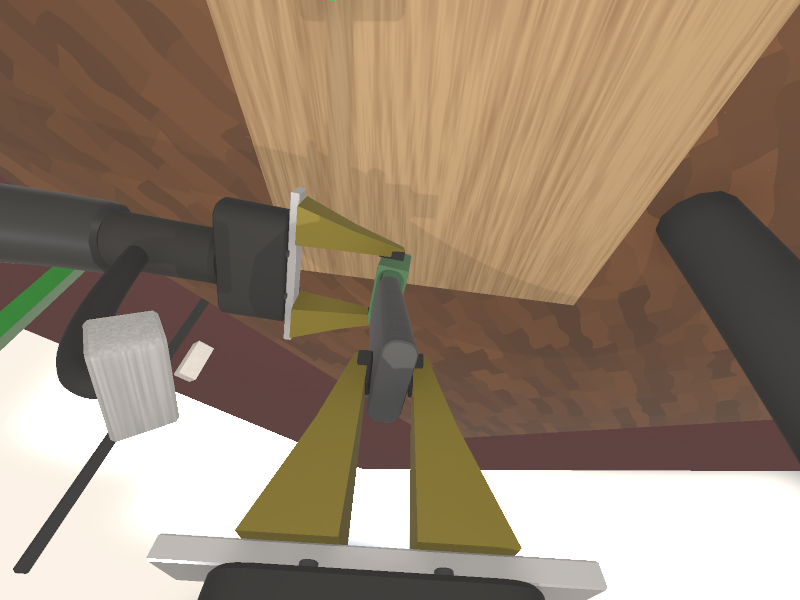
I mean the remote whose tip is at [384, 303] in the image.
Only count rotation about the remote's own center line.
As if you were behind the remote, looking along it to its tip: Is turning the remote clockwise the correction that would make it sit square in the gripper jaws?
no

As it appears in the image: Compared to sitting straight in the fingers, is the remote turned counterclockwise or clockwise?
clockwise

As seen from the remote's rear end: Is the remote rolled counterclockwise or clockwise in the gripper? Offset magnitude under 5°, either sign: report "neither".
clockwise
